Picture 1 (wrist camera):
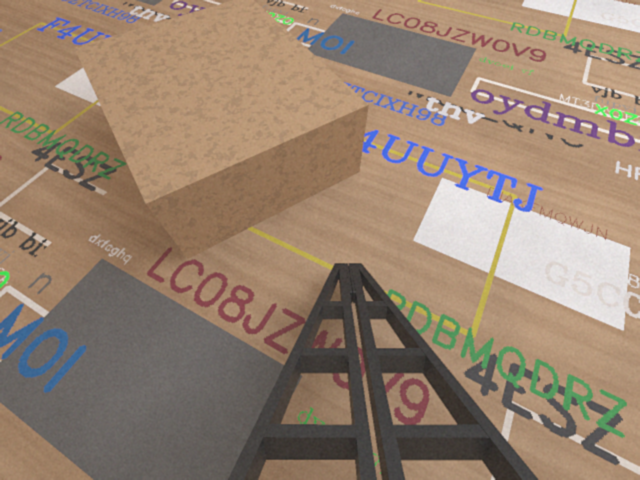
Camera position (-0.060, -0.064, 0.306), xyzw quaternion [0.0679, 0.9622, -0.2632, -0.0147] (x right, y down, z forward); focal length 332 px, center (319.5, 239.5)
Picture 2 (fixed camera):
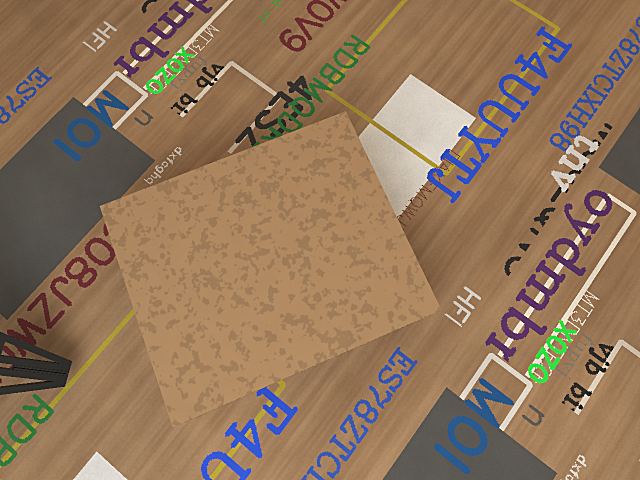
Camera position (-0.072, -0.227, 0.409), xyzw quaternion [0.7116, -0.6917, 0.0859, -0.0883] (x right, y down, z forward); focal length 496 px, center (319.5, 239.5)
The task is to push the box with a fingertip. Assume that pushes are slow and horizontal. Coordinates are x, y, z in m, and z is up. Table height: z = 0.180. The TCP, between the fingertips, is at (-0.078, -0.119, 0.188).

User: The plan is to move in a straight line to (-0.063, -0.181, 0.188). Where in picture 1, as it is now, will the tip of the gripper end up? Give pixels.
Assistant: (293, 157)

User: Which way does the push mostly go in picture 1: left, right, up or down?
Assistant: up

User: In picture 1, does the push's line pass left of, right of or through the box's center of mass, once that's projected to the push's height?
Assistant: Right of it

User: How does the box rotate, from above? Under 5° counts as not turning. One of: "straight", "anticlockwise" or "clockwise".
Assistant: anticlockwise

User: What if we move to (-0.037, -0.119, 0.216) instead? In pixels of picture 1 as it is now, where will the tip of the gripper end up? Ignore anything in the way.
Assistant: (223, 246)
